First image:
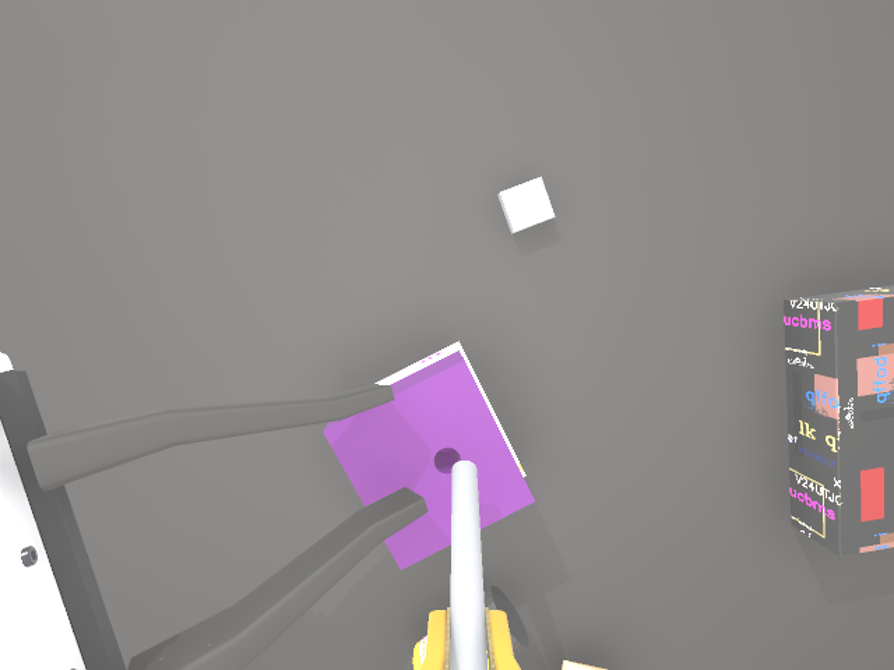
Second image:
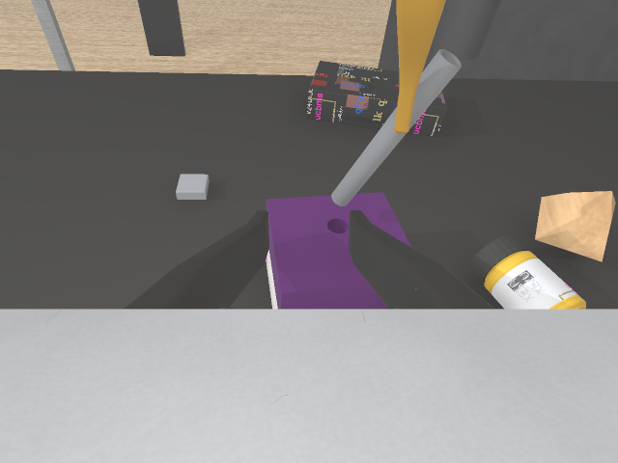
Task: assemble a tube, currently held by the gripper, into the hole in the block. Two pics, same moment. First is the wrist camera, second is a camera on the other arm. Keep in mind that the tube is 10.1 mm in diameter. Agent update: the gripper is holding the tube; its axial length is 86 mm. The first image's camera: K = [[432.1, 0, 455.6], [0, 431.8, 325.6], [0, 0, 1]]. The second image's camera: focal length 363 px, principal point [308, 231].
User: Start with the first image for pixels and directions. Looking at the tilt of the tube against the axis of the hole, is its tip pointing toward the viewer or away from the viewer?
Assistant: Toward

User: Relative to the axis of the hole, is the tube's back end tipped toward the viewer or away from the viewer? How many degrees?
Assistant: Away, 20 degrees

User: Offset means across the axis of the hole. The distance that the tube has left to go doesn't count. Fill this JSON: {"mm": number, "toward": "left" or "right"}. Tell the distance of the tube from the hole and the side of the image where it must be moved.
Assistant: {"mm": 6, "toward": "left"}

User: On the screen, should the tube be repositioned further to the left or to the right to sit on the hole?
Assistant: It should be repositioned further to the left.

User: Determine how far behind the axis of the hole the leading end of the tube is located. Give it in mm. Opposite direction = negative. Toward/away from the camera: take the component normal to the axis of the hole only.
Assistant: -1

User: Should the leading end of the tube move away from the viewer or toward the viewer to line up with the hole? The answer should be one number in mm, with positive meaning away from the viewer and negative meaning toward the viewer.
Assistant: 1

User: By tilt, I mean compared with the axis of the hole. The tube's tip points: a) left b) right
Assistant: b

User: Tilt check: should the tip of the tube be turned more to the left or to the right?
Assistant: left
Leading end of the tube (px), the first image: [464, 469]
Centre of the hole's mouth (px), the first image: [447, 460]
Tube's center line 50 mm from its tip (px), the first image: [467, 594]
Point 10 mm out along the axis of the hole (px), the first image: [448, 470]
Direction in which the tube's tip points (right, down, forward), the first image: [0.00, -0.46, 0.89]
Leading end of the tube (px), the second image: [339, 198]
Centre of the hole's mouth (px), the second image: [337, 225]
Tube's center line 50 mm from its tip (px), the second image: [393, 130]
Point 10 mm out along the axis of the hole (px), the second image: [340, 212]
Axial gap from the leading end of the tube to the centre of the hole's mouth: 14 mm
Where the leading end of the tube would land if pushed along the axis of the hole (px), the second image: [336, 217]
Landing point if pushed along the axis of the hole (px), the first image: [461, 455]

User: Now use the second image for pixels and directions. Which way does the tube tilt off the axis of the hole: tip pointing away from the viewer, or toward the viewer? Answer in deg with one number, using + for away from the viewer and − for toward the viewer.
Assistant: 7

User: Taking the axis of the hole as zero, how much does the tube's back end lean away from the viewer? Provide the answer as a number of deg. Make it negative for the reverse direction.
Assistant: -7
